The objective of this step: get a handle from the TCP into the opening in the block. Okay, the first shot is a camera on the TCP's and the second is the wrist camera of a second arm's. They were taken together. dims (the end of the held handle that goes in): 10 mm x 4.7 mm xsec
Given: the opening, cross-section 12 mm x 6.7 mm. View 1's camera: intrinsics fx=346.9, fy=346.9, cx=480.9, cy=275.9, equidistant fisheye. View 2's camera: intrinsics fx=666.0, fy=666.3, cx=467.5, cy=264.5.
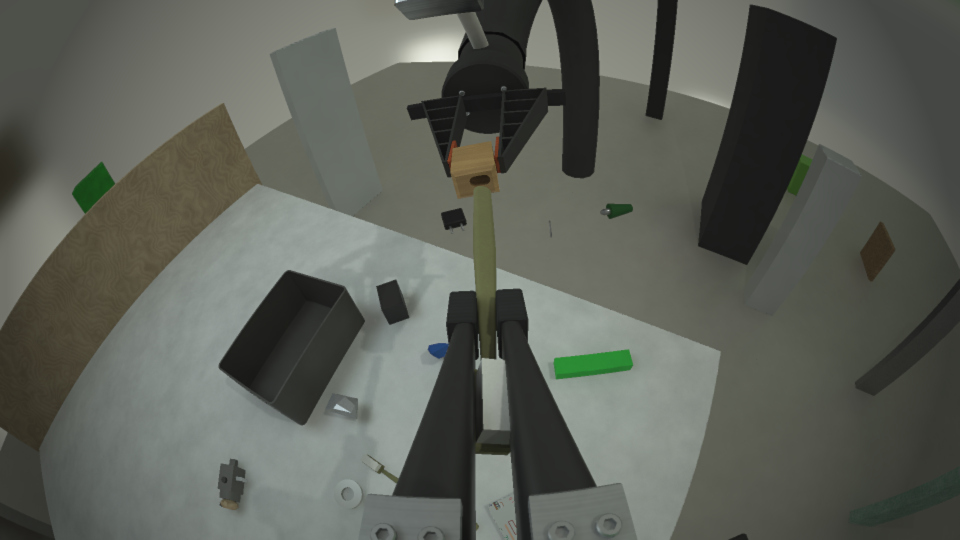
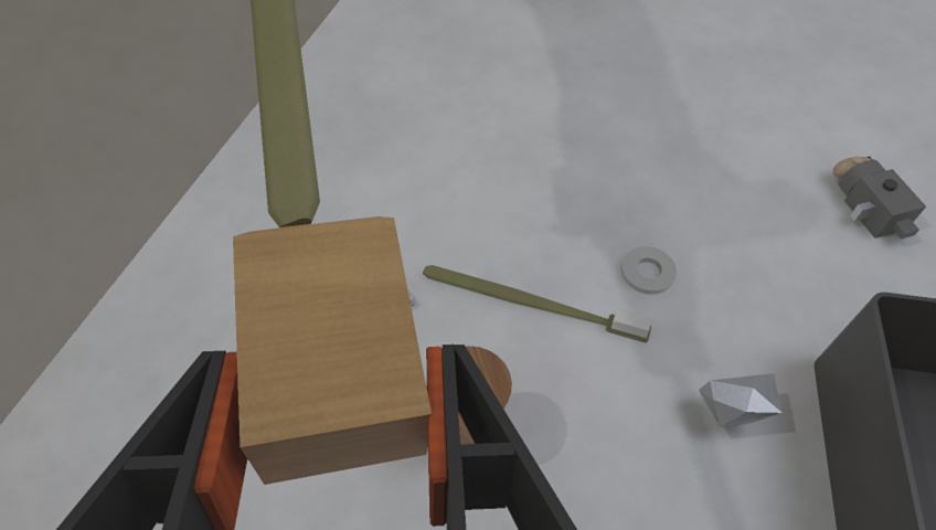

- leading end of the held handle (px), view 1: (482, 188)
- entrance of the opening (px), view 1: (479, 180)
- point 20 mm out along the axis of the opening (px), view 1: (480, 198)
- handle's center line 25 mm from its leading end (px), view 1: (483, 210)
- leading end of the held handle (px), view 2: (296, 225)
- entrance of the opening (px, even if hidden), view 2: (301, 243)
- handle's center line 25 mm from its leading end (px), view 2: (284, 118)
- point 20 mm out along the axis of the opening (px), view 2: (292, 157)
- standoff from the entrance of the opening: 5.7 mm
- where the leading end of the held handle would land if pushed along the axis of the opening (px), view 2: (298, 251)
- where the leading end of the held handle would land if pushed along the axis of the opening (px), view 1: (481, 183)
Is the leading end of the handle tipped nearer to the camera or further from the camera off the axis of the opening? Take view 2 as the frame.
further
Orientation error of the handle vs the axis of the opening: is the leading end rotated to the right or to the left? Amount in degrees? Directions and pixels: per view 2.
0°
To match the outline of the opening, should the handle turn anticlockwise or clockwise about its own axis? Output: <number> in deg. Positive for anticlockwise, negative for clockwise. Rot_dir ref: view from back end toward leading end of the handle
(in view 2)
23
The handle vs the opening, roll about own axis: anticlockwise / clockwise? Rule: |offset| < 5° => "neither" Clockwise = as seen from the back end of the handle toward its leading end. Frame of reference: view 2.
clockwise
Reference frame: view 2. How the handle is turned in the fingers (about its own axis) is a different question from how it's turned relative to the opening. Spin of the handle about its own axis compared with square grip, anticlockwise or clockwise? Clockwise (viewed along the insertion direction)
clockwise
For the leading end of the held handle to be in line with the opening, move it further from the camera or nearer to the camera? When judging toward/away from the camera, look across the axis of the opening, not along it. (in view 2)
nearer
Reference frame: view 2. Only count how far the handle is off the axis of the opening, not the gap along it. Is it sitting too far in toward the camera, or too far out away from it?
Too far out away from it
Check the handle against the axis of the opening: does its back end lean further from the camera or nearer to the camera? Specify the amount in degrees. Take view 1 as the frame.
nearer, 4°
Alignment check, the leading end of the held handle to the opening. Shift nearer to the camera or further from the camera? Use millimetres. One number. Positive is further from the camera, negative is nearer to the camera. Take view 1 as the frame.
-2.0
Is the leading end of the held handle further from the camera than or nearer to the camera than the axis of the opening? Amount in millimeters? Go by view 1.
further, 2.0 mm
